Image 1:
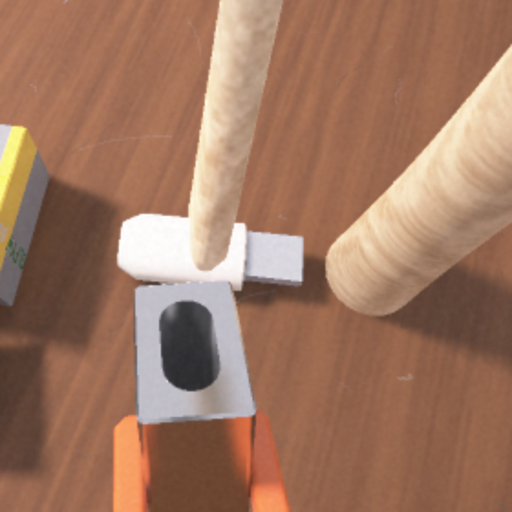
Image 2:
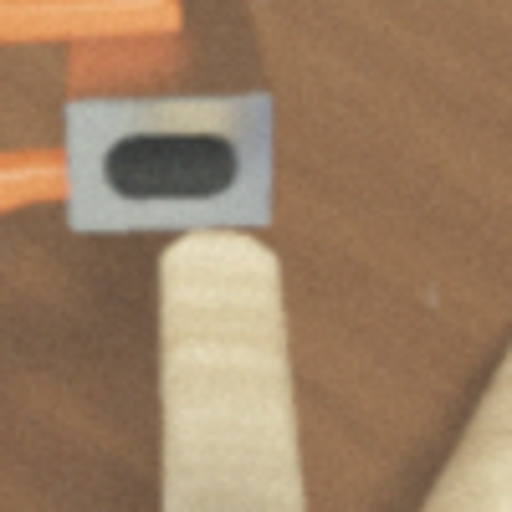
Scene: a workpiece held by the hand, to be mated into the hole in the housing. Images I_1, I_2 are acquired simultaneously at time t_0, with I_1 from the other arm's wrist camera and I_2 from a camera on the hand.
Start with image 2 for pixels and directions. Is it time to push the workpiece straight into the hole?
Not yet. Swing the workpiece's rear end 3° to the right and 7° nearer to the camera, pivoting on its leading end. Turn it 5° anticlockwise, as seen from its rear end. Shift the workpiece 4 mm to the left and 3 mm nearer to the camera. Then slide it straight in.
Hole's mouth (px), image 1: (188, 342)
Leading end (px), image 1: (203, 250)
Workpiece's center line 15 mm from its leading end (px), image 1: (219, 163)
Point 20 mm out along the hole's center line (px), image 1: (184, 240)
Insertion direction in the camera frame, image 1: [0.06, 0.81, 0.58]
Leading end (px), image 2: (217, 245)
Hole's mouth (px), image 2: (170, 166)
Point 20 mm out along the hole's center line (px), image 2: (180, 249)
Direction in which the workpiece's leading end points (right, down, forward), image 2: [0.02, -0.64, 0.77]
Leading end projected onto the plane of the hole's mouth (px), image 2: (208, 189)
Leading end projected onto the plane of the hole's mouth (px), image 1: (204, 317)
